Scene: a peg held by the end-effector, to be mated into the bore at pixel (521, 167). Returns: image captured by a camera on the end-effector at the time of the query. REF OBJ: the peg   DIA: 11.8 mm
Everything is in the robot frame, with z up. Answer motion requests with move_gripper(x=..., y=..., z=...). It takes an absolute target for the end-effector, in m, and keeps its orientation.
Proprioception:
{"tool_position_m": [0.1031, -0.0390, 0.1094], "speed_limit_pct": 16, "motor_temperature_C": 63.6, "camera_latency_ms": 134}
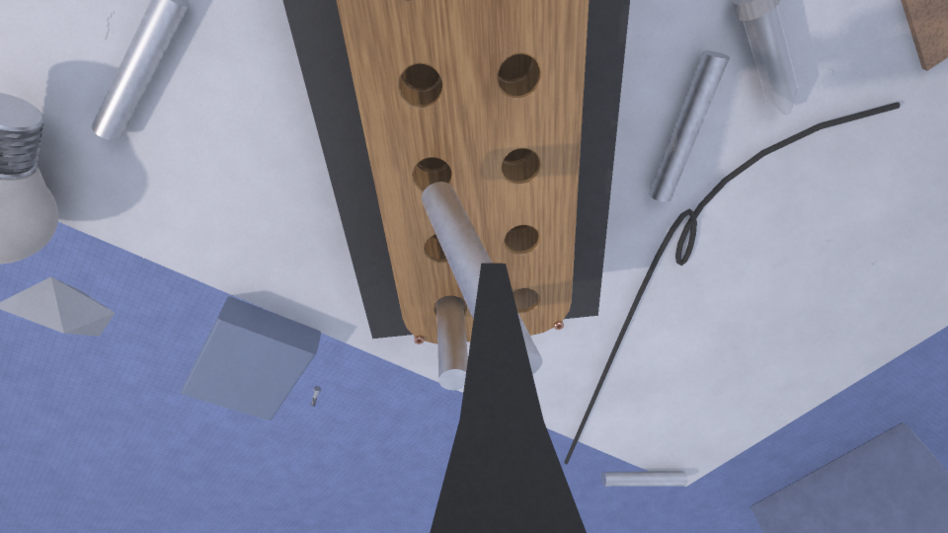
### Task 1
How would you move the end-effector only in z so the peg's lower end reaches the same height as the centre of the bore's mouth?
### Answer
move_gripper(x=0.1031, y=-0.0390, z=0.0939)

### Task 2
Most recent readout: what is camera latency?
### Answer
134 ms
